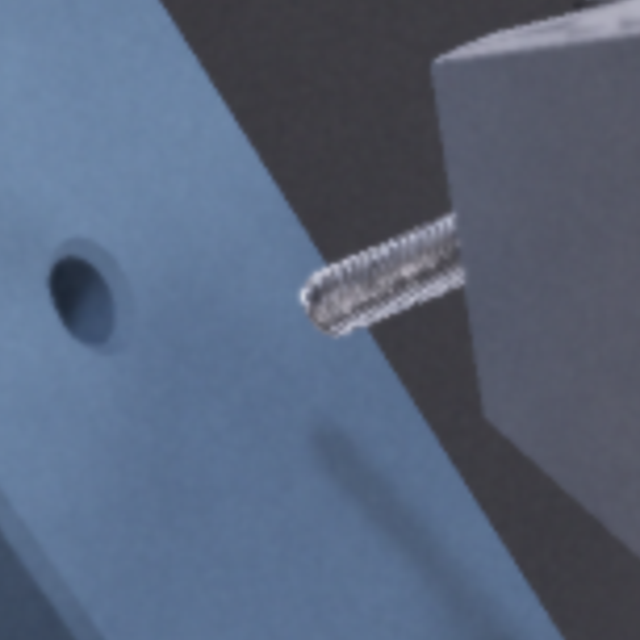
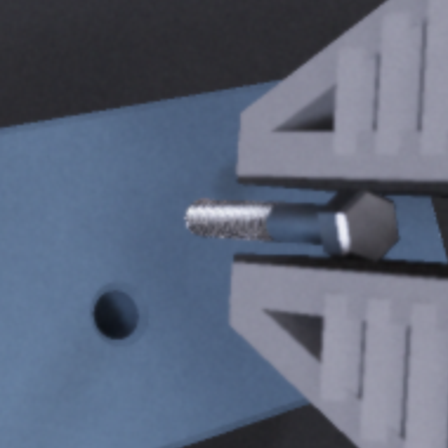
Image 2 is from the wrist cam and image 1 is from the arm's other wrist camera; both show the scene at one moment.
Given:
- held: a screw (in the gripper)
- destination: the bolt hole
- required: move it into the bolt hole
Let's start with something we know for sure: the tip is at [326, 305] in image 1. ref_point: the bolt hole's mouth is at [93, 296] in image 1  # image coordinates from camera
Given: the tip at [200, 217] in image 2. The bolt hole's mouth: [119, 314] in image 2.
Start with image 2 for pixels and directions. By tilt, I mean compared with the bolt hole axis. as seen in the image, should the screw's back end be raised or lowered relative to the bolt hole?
it should be raised.
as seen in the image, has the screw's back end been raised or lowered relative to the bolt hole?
it's been lowered.
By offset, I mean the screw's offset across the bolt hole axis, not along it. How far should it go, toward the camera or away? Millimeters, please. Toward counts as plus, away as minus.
+6 mm
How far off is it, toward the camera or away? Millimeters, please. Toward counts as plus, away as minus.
-6 mm
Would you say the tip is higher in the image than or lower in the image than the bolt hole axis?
higher
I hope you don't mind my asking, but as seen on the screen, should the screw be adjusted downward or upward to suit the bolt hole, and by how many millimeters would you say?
Downward, 5 mm
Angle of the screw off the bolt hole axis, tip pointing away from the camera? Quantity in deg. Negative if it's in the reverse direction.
4
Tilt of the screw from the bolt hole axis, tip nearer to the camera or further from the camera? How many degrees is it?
4° further
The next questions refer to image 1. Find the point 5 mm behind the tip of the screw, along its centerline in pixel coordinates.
[404, 271]
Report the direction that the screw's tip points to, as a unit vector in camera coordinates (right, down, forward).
[-0.73, 0.31, 0.61]
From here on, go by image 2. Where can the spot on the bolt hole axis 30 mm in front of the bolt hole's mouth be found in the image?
[336, 255]
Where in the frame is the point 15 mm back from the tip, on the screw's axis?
[303, 223]
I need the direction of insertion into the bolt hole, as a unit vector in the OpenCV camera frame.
[-0.59, 0.17, 0.79]
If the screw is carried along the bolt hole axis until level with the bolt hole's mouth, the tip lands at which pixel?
[165, 230]
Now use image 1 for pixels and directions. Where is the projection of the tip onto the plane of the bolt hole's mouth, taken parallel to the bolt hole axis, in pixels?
[226, 347]
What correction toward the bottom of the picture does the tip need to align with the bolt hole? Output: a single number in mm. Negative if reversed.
-4
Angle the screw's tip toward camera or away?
toward
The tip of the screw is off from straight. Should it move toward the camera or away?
toward
